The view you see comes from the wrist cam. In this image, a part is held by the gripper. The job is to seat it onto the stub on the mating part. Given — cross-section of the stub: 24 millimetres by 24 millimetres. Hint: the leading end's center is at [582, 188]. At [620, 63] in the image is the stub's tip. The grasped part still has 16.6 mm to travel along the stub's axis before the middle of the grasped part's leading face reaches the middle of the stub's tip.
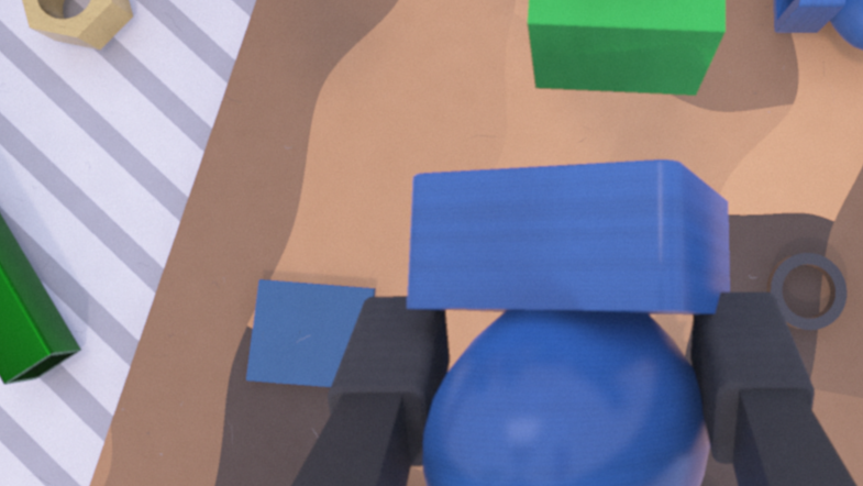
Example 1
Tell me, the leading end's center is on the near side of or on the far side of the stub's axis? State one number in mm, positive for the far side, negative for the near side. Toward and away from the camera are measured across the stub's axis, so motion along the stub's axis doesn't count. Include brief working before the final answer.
Leading end at [582, 188], stub at [620, 63]
Gap along the axis ≈ 16.6 mm
Pushed straight on, it lands at [587, 73]
Its miss has a component of 11.4 px to the far side
Scale that way ≈ 2.57 px/mm
Offset = 11.4 / 2.57 = 4.4 mm
Final answer: 4.4
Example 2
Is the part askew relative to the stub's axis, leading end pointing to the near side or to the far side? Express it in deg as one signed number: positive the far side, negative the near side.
-3
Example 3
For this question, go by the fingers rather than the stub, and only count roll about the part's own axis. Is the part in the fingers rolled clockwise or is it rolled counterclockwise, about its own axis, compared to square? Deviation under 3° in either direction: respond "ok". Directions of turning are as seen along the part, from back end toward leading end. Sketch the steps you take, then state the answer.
Across its leading end, its midline runs from [468, 194] to [708, 183]
Square in the fingers, that would run from [455, 187] to [709, 190]
So it's rolled about 20° counterclockwise
Final answer: counterclockwise
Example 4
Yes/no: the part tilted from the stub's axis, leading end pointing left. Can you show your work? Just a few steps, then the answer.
Leading end at [582, 188]
30 mm back along its center line: [579, 416]
If it were straight, that would be at [571, 417]
The difference has a component of 7.7 px right
At about 7.75 px/mm, that's 7.7 / 7.75 = 1.0 mm
Its back end leans asin(1.0 / 30) = 2° that way, so its leading end points left
Final answer: yes
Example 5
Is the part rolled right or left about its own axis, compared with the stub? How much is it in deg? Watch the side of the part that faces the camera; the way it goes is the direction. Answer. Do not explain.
left, 20°
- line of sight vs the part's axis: 81°
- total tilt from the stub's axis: 4°
